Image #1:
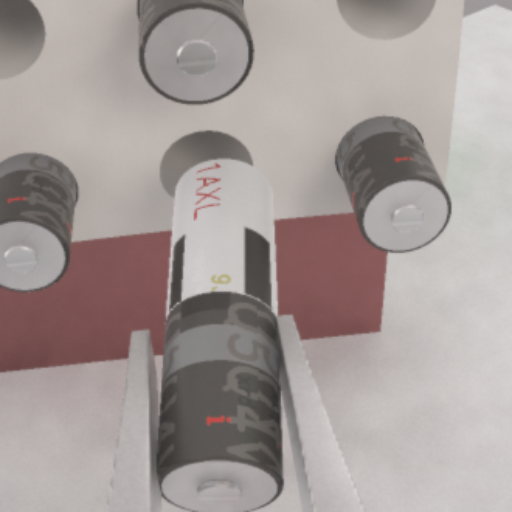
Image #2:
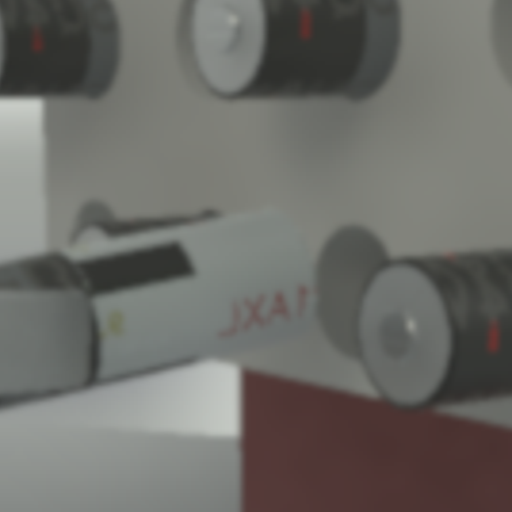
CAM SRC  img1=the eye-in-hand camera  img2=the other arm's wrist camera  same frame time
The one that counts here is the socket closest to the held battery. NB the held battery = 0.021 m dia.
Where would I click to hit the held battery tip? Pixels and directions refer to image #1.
(223, 194)
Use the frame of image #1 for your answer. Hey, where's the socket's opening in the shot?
(206, 170)
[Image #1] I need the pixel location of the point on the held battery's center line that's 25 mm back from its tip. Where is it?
(222, 281)
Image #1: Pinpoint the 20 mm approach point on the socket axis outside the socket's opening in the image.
(212, 221)
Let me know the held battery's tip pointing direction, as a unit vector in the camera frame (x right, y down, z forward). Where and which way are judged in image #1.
[0.01, -0.81, 0.59]
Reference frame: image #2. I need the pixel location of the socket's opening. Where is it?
(354, 292)
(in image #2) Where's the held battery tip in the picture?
(282, 275)
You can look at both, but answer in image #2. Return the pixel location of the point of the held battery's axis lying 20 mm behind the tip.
(168, 299)
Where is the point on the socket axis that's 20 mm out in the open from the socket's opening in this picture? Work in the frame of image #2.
(254, 302)
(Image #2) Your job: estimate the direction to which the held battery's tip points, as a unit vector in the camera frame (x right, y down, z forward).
[0.89, -0.23, 0.40]
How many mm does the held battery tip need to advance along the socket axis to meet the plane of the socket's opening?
16.8 mm
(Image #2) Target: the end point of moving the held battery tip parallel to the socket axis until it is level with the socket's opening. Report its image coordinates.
(366, 267)
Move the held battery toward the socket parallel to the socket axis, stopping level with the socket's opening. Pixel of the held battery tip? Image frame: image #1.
(218, 154)
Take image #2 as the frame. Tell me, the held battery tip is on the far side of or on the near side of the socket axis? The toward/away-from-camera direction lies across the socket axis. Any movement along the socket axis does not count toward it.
near side
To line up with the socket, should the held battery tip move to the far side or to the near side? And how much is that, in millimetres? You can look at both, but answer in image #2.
3.6 mm to the far side
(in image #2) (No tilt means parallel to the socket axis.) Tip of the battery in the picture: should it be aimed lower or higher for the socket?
lower
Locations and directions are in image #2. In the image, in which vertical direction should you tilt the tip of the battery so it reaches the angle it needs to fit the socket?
Down
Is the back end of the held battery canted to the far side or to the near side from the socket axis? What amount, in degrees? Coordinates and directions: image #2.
7° to the far side
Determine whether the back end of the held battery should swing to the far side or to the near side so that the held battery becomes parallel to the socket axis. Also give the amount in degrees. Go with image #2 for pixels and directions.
7° to the near side
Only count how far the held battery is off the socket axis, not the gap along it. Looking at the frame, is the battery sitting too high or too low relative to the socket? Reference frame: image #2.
Too high
